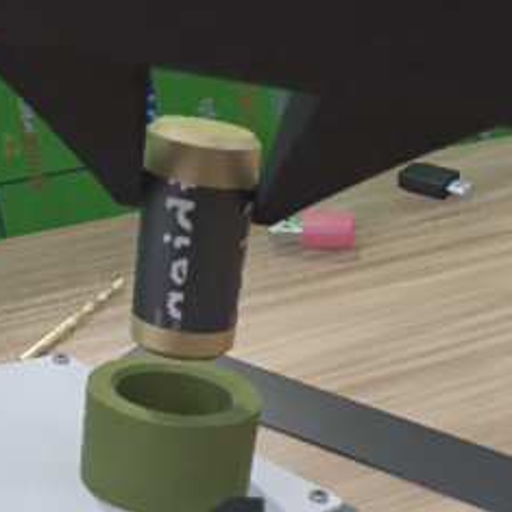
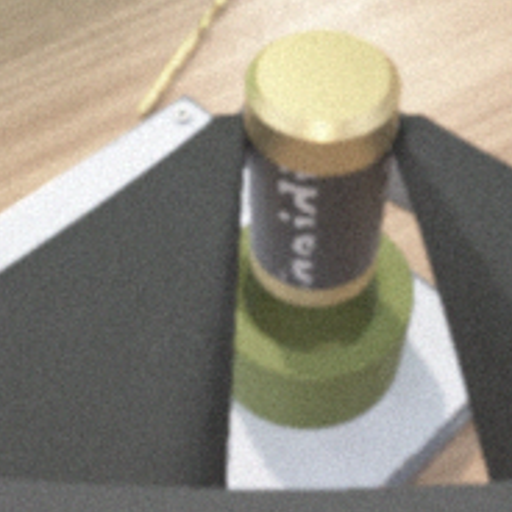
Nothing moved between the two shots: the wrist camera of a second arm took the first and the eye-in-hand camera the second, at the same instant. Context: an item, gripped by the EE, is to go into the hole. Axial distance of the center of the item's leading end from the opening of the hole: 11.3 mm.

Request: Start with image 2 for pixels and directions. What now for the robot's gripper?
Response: It's lined up and straight, so guide it straight in.
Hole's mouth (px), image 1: (175, 388)
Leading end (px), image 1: (181, 345)
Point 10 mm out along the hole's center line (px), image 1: (180, 349)
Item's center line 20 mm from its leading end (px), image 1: (190, 262)
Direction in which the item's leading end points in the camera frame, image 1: [-0.17, 0.87, 0.46]
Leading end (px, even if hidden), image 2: (314, 258)
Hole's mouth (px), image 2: (311, 286)
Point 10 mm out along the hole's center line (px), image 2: (313, 258)
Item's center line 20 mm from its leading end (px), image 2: (317, 193)
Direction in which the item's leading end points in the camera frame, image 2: [0.02, 0.68, 0.73]
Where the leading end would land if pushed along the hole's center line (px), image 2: (311, 290)
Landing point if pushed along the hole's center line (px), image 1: (176, 389)
